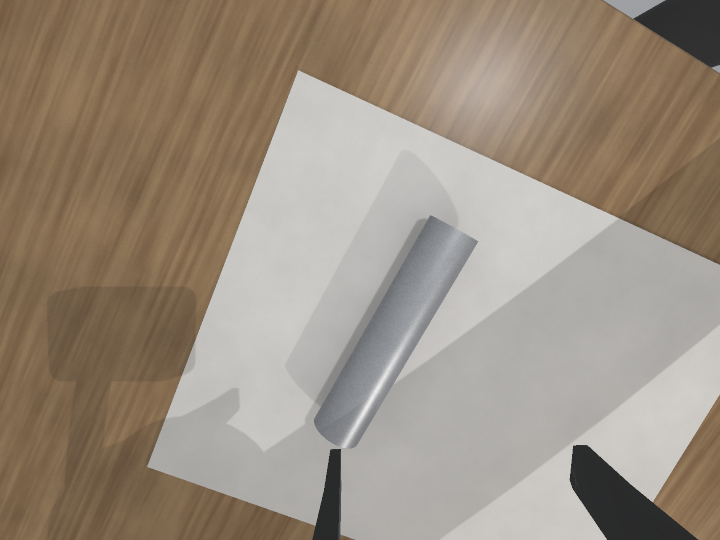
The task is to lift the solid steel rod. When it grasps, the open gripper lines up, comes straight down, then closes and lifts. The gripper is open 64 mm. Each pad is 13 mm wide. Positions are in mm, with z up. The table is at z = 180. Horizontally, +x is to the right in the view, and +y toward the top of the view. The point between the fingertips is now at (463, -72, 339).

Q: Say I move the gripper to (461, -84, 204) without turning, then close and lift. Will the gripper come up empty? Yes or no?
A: Yes

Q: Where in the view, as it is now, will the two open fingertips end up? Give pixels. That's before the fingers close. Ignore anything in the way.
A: (339, 338) and (449, 337)

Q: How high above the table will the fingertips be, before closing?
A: 24 mm

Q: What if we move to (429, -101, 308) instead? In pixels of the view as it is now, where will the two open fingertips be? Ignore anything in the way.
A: (245, 486) and (425, 482)

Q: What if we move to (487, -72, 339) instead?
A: (427, 465) and (655, 461)

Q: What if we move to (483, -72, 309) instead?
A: (399, 411) and (584, 408)

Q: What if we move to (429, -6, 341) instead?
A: (195, 225) and (462, 224)

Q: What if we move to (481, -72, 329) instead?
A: (402, 445) and (614, 442)

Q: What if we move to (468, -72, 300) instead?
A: (354, 399) and (530, 396)

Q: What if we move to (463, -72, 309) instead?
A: (342, 411) and (528, 409)
